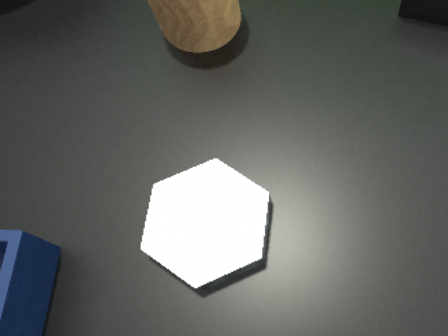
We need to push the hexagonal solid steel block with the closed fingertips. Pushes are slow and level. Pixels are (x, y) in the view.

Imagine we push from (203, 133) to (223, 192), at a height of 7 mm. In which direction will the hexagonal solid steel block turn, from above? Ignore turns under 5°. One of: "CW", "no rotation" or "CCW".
CW
